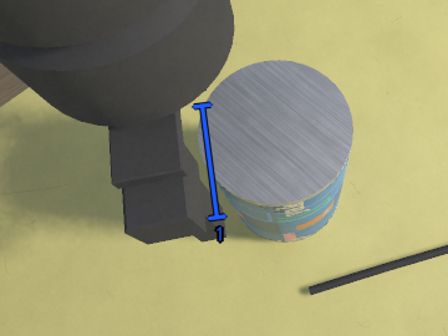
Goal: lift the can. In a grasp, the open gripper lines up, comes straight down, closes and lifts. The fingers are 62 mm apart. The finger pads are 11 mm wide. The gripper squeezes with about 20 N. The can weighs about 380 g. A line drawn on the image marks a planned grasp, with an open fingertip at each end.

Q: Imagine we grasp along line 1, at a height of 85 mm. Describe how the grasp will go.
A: It slips out as the fingers close.
